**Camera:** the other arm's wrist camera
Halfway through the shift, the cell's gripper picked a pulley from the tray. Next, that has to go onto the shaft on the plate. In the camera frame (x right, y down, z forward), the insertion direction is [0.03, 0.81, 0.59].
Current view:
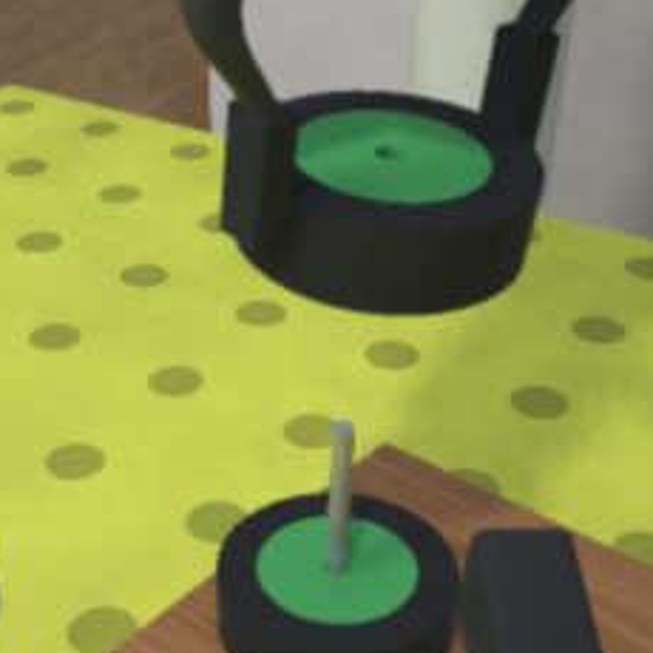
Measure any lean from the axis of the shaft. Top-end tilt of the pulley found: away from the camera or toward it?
The top end is tilted 3° toward the camera.
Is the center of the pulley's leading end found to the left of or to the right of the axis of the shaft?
Right
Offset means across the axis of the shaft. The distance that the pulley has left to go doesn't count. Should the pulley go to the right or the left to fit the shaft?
It should go to the left.
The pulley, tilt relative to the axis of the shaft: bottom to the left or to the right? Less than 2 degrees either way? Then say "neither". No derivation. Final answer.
Left
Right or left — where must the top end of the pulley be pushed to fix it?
It must be pushed to the left.
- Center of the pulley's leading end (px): x=376, y=238
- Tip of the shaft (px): x=343, y=426
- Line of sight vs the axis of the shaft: 55 degrees
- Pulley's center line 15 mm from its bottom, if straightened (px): x=381, y=161
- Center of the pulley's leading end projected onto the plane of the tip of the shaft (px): x=365, y=424
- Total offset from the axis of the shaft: 4.5 mm
